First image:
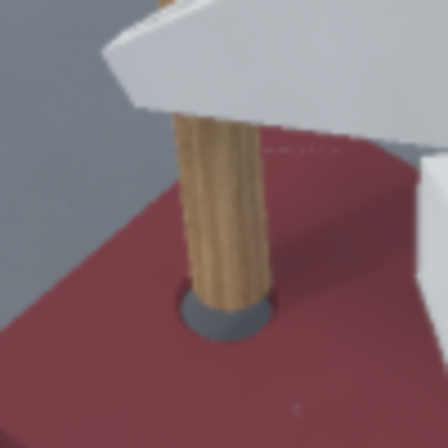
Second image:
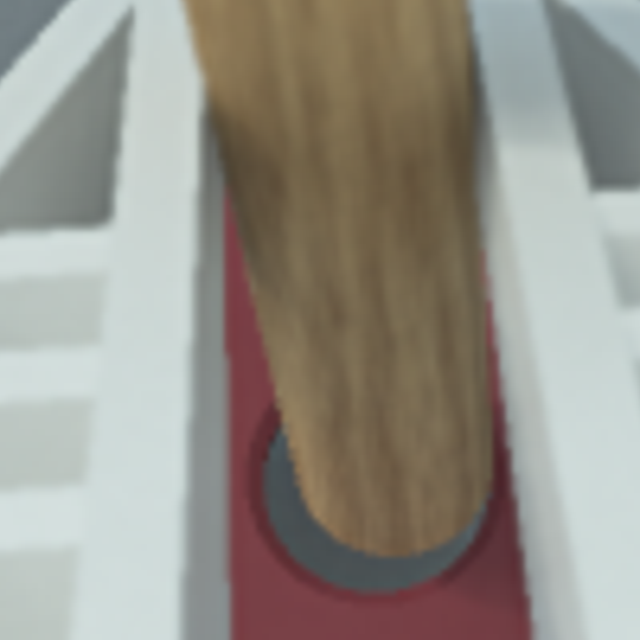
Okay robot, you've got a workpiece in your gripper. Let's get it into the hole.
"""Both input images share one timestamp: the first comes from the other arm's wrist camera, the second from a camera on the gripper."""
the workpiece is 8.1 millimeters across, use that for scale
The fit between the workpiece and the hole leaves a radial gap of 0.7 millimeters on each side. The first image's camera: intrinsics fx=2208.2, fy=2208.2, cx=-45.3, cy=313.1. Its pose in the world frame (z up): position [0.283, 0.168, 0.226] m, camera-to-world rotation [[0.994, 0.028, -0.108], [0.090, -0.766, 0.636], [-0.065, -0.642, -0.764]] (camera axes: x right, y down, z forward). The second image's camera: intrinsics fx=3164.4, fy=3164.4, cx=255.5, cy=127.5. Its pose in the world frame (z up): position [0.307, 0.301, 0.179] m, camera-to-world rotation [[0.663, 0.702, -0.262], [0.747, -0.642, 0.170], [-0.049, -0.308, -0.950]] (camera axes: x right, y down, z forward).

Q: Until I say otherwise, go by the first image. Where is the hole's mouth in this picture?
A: [226, 302]
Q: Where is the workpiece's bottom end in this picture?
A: [232, 287]
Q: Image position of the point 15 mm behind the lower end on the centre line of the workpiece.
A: [221, 184]
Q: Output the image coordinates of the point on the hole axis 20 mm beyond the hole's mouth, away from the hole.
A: [232, 169]
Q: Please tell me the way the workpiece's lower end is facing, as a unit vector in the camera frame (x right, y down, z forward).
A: [0.16, 0.67, 0.72]
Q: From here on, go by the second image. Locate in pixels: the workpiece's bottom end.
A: [395, 466]
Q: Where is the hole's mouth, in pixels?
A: [375, 476]
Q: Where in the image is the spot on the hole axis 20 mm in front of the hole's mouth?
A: [368, 362]
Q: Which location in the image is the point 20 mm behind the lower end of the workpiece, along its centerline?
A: [370, 296]
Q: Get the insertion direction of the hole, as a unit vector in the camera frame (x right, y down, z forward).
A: [0.05, 0.31, 0.95]
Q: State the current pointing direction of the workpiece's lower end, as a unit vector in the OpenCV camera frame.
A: [0.08, 0.40, 0.91]
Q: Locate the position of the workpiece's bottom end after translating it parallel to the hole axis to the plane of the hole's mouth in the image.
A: [395, 475]
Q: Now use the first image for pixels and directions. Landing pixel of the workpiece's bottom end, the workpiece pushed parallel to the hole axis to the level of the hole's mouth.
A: [231, 297]
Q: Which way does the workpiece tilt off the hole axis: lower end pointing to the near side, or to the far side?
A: Near side
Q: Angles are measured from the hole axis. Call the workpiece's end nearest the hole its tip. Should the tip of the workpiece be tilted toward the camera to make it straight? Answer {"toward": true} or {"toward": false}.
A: {"toward": false}
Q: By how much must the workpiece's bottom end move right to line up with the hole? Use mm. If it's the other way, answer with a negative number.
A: -0.5
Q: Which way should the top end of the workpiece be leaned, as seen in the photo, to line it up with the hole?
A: Right
